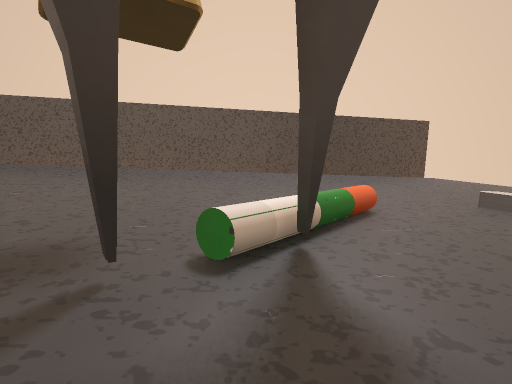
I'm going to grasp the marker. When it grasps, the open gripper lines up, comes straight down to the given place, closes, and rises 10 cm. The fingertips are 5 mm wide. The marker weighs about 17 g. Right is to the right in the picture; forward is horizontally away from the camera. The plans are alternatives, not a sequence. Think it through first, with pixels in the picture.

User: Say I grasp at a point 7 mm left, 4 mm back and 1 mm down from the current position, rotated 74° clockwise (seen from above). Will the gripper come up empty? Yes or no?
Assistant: Open fingertips: (137, 230) and (293, 275)
Their height above the table: 5 mm
Way in: clear.
Between the pads: nothing. They close 3 mm to the side of it.
Answer: Yes

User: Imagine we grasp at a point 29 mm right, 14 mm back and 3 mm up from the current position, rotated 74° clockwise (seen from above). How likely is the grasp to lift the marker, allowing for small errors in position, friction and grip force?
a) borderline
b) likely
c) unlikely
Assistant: Open fingertips: (236, 229) and (471, 280)
Their height above the table: 8 mm
Way in: a finger hits the marker at (229, 206).
Answer: c

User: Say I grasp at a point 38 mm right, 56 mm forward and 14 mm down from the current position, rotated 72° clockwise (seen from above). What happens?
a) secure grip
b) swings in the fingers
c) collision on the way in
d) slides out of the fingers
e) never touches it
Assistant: Open fingertips: (259, 233) and (383, 258)
Their height above the table: -9 mm
Way in: a finger hits the table at (384, 240).
Answer: c
